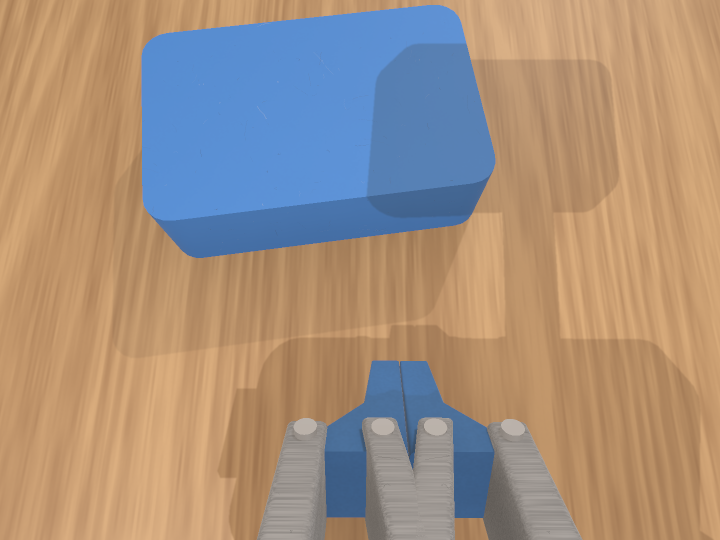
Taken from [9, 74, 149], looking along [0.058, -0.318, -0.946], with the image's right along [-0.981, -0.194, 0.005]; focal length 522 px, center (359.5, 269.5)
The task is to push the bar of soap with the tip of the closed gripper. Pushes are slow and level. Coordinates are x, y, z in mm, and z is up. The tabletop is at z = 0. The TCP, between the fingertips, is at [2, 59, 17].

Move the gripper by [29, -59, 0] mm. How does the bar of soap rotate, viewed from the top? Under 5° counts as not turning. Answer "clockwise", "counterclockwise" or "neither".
neither

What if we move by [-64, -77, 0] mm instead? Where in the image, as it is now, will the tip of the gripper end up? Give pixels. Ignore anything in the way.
[663, 167]

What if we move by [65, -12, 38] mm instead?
[92, 243]

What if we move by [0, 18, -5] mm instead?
[383, 468]
